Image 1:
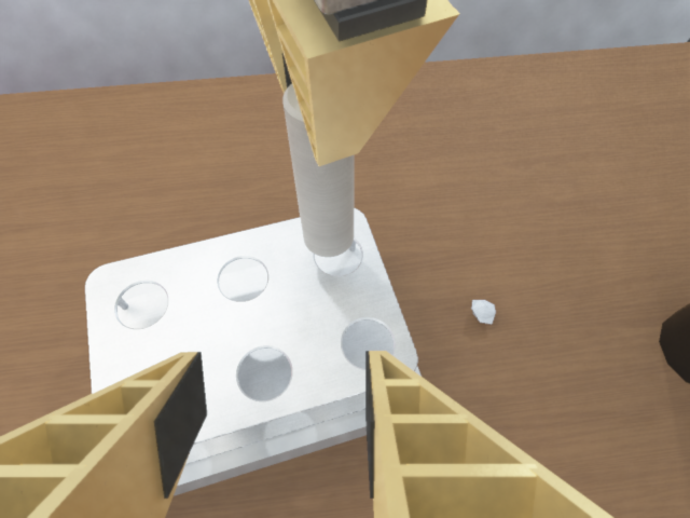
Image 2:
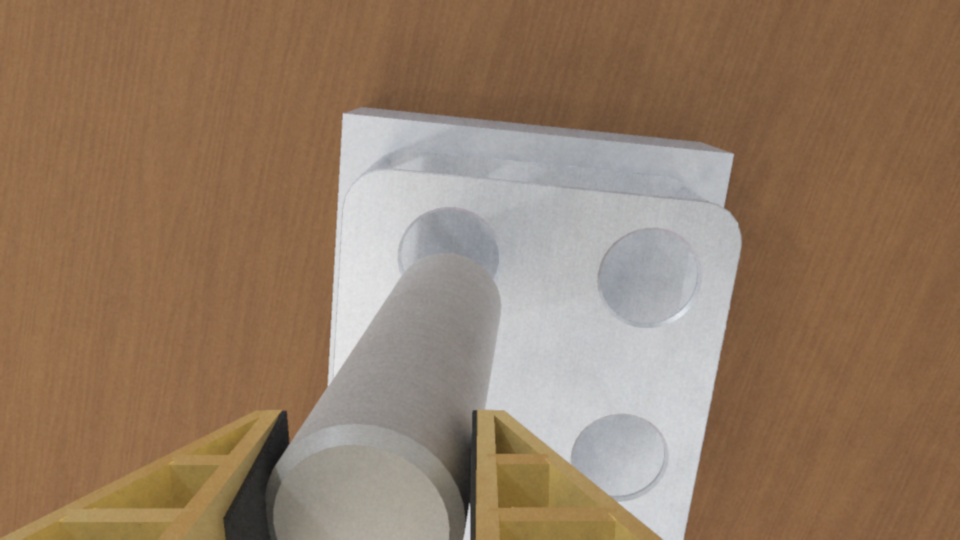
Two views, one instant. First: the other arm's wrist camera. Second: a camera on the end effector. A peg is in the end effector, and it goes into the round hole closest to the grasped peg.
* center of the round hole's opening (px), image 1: (338, 253)
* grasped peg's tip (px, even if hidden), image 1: (328, 237)
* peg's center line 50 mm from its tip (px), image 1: (324, 179)
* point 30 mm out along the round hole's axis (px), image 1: (338, 228)
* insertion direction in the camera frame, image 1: [-0.02, 0.47, 0.88]
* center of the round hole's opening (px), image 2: (449, 258)
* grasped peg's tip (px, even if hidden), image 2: (447, 303)
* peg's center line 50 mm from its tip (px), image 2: (418, 379)
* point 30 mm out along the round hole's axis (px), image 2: (445, 287)
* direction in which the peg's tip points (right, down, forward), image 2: [0.09, -0.26, 0.96]
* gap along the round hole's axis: 24 mm
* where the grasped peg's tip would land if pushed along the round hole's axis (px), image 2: (451, 278)
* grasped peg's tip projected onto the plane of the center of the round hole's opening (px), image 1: (329, 257)

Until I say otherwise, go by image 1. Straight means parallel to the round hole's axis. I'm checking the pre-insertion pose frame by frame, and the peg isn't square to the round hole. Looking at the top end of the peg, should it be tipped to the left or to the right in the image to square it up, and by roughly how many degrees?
To the right, about 1.7°

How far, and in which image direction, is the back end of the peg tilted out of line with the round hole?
1.7° to the left

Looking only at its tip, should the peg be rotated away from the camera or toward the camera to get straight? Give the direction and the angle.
Away from the camera, 4.1°

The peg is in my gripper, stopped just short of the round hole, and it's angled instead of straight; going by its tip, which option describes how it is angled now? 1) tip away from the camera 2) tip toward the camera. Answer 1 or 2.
2

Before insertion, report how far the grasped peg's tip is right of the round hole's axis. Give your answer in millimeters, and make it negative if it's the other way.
-6

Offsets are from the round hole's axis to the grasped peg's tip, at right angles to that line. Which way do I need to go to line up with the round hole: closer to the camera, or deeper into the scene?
Deeper into the scene.
